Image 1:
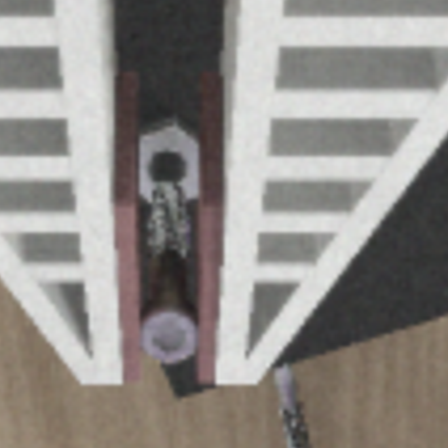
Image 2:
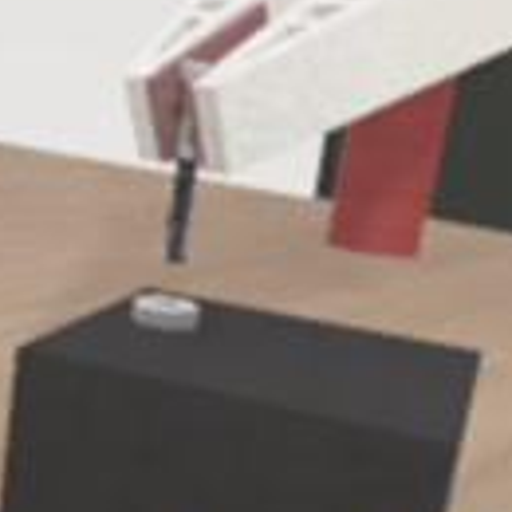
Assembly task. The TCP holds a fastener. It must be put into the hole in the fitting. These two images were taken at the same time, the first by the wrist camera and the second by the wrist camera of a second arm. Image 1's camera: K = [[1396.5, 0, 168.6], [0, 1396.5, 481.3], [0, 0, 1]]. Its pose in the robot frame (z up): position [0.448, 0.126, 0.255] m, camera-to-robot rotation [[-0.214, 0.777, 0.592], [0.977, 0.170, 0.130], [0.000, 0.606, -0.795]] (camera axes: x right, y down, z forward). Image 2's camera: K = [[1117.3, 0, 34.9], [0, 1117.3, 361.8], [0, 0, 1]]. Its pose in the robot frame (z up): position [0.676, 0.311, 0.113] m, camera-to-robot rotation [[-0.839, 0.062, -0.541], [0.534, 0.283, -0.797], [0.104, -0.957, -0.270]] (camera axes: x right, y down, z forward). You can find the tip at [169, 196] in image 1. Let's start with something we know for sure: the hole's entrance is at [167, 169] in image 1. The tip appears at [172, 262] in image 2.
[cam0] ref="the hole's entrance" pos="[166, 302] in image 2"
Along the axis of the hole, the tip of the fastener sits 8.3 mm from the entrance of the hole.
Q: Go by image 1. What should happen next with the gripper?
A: It's lined up and straight, so guide it straight in.
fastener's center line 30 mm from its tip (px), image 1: [169, 303]
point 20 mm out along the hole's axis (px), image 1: [167, 233]
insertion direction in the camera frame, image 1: [0.00, -0.61, 0.80]
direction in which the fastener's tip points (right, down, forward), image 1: [0.00, -0.60, 0.80]
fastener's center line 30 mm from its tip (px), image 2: [194, 106]
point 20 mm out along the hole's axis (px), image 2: [180, 202]
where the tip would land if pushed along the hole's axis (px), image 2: [167, 303]
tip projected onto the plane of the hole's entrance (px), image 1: [169, 171]
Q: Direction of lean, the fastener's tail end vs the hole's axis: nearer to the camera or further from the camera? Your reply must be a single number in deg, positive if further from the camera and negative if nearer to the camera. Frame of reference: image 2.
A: 0.2
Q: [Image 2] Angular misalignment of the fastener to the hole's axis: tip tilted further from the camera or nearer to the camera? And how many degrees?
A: nearer, 0.2°
